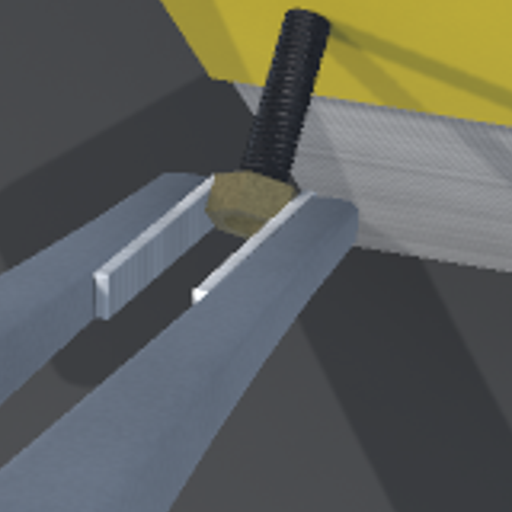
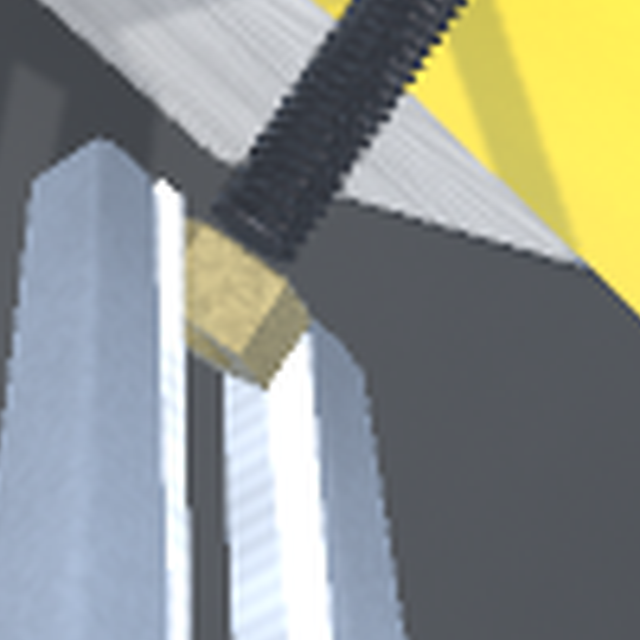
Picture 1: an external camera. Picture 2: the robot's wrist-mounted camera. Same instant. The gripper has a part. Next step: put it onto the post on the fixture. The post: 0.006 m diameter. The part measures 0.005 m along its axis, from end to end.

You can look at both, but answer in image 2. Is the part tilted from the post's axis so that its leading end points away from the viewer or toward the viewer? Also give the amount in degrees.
0°
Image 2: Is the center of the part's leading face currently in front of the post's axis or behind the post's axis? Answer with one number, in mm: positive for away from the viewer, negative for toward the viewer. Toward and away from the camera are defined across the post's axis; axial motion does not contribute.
0.1
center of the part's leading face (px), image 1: [260, 187]
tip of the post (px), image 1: [263, 175]
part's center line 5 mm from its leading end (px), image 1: [249, 225]
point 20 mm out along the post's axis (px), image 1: [219, 329]
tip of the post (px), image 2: [250, 236]
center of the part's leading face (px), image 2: [235, 260]
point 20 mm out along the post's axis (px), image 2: [52, 532]
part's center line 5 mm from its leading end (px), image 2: [186, 332]
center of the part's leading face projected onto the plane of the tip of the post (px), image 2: [250, 236]
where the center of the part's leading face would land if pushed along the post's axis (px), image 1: [264, 175]
